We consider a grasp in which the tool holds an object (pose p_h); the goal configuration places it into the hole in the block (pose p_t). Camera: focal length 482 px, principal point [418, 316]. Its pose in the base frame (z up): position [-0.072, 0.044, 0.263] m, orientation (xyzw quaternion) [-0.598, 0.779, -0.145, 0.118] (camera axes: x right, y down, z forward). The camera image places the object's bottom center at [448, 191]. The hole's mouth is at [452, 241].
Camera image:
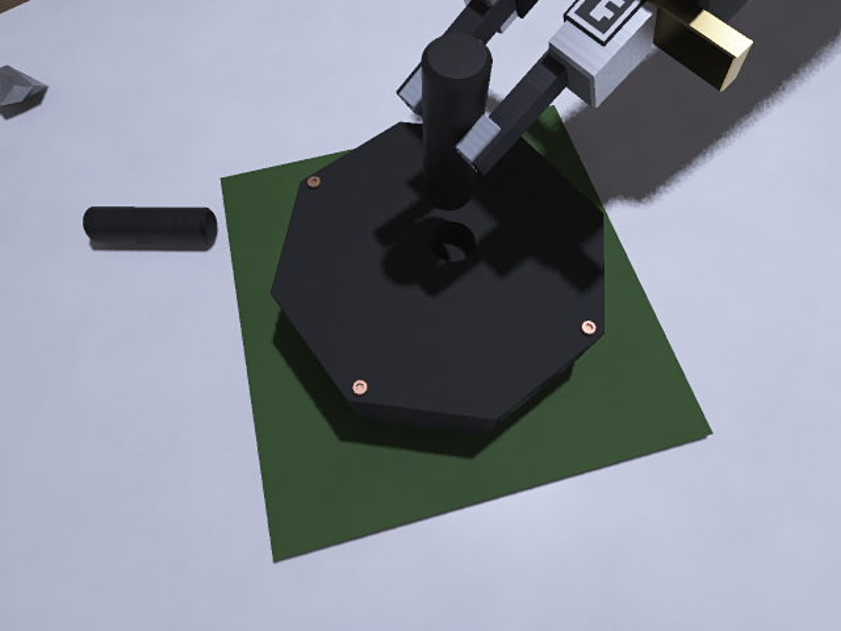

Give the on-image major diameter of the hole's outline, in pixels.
46

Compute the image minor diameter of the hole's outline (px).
40

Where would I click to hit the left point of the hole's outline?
[429, 239]

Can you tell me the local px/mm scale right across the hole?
2.0

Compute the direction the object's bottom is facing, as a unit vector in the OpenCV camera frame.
[0.02, 0.31, 0.95]

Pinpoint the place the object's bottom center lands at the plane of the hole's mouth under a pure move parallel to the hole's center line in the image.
[445, 227]

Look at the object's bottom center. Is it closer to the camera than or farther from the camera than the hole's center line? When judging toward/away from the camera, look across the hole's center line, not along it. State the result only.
farther

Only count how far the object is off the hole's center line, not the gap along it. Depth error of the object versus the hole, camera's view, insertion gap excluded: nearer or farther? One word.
farther

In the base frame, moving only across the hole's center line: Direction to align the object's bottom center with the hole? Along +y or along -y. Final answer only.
-y

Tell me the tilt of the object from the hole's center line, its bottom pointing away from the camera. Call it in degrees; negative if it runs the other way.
3

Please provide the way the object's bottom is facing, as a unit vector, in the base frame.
[0.05, -0.03, -1.00]

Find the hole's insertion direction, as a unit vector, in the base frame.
[0.00, 0.00, -1.00]

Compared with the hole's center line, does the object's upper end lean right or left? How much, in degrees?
0°

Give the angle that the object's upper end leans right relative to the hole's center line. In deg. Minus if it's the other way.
0

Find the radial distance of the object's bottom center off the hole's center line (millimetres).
8.5
